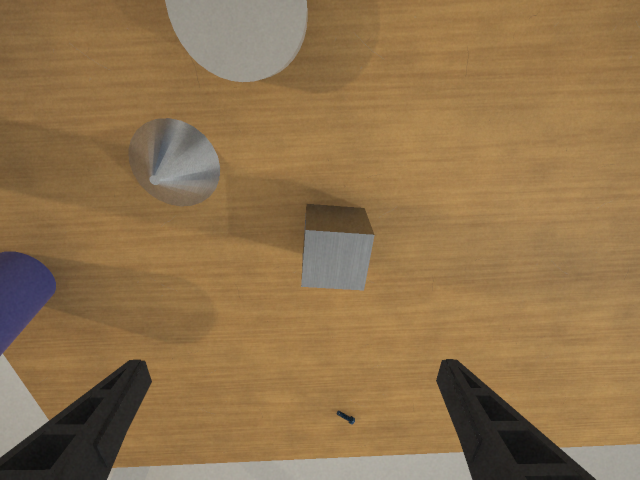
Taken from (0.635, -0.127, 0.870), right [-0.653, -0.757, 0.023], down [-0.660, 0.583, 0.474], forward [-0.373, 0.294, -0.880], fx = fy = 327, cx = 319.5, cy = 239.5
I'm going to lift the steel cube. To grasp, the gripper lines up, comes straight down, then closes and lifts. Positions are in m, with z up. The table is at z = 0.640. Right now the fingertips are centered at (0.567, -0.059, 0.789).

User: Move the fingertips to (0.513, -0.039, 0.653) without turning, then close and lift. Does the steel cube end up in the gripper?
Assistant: No.

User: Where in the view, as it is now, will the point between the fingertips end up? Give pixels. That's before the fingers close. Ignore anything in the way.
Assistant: (330, 276)

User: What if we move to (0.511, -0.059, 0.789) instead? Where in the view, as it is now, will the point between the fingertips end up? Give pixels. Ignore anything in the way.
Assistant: (385, 437)

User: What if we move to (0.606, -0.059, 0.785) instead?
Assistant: (213, 299)

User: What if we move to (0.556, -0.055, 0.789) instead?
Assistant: (307, 389)

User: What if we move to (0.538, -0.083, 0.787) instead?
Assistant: (396, 375)
